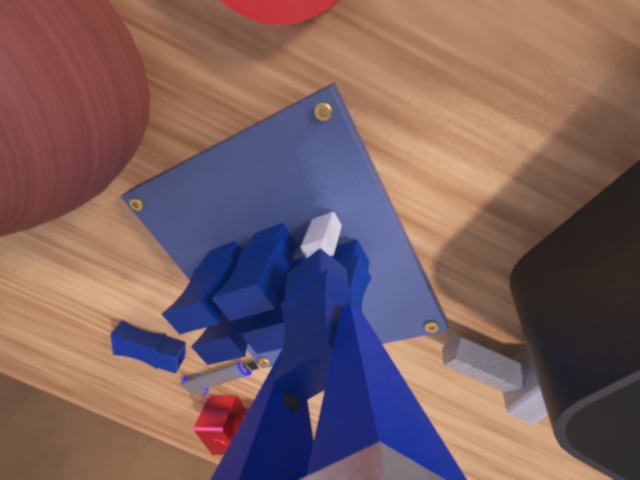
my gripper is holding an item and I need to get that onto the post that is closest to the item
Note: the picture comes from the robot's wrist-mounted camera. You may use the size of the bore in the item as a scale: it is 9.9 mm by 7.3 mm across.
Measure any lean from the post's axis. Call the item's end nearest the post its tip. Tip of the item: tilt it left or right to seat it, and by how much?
Right by 11°

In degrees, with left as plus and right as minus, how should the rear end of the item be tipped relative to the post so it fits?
+11°

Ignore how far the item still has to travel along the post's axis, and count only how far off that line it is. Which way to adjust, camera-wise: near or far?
Far.

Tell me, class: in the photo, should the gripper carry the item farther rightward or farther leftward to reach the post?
It should carry it farther leftward.

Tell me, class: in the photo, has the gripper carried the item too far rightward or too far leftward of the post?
It has carried it too far rightward.

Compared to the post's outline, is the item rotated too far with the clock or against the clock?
against
